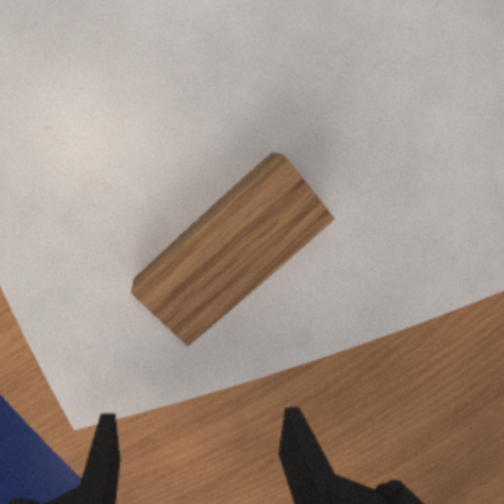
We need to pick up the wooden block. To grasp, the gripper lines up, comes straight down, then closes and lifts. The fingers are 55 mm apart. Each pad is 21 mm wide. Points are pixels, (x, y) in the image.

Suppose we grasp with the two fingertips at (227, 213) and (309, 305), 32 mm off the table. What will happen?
The fingers miss it, and close on air.
